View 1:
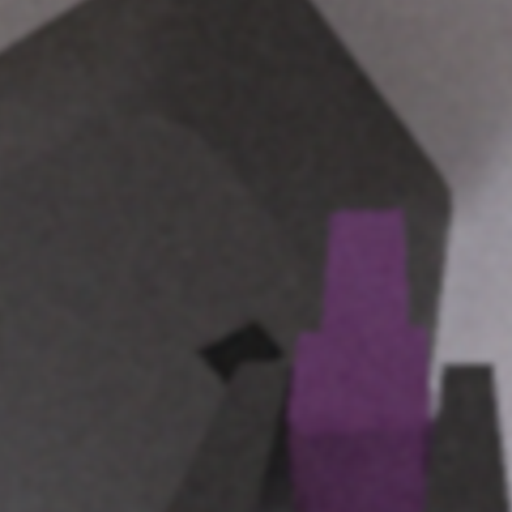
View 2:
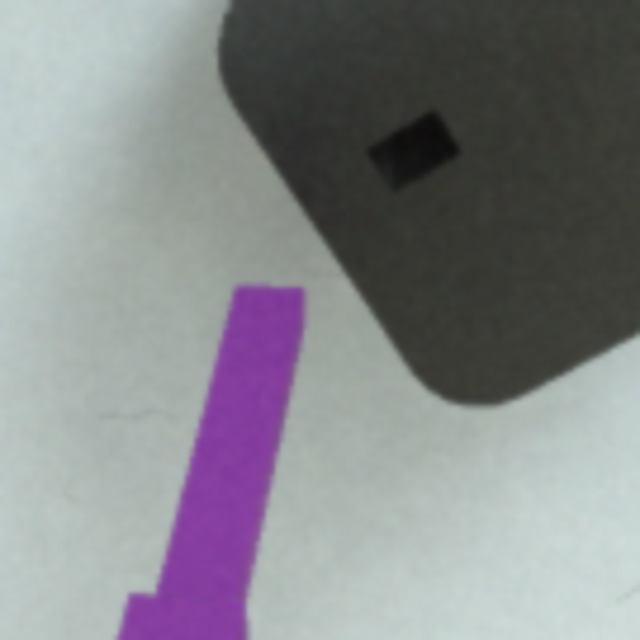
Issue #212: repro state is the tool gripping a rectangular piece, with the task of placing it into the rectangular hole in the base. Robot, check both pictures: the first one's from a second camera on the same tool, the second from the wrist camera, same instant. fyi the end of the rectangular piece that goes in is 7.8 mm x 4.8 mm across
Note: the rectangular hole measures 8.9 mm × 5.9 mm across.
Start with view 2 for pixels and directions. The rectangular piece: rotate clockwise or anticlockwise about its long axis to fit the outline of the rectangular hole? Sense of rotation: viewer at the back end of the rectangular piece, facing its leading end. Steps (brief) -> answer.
Across its leading end, its midline runs from (237, 300) to (305, 304)
Matched to the rectangular hole, that would run from (243, 315) to (299, 290)
So it's rolled about 32° clockwise
So: Anticlockwise

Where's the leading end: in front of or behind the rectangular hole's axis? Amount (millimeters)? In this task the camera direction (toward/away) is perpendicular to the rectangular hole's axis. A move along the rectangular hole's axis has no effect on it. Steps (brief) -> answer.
View 2: leading end at (271, 302), rectangular hole at (414, 151)
View 1: leading end at (368, 232), rectangular hole at (241, 353)
Let g be the gap along the axis, d the offset away from view 2's camera, and s the offset to the right in view 2
s ≈ -15.2 mm
In view 2 it looks 15.4 mm out along the axis: 0.33 g + 0.94 d + 0.11 s = 15.4
In view 1 it looks -16.5 mm out along the axis: 0.59 g - 0.78 d + 0.22 s = -16.5
Solving: g = 1.2 mm, d = 17.8 mm
So: Behind, 17.8 mm

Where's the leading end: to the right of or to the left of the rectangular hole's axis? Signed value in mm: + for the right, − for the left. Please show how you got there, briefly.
Leading end at (271, 302), rectangular hole at (414, 151)
Gap along the axis ≈ 1.2 mm
Pushed straight in, it lands at (271, 298)
Its miss has a component of 136.9 px to the left
Scale that way ≈ 9.03 px/mm
Offset = 136.9 / 9.03 = 15.2 mm
So: -15.2

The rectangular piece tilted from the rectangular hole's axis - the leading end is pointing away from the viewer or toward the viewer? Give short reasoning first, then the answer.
If it were straight, the rectangular piece would be seen about 24° from end-on
It's seen about 40° from end-on
Its back end leans 40 - 24 = 16° away from the viewer, so its leading end points toward the viewer
So: Toward
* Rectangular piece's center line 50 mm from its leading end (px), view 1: (366, 390)
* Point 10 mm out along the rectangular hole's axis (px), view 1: (227, 404)
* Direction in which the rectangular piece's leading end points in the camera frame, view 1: [-0.11, -0.30, 0.95]
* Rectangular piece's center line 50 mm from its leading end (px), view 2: (192, 637)
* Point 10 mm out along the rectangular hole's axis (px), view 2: (416, 184)
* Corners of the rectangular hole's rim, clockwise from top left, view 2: (364, 150), (435, 107), (463, 153), (393, 194)
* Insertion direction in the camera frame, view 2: [0.00, -0.55, 0.83]
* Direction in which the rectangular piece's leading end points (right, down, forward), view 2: [0.11, -0.75, 0.66]
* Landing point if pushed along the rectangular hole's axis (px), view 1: (369, 226)
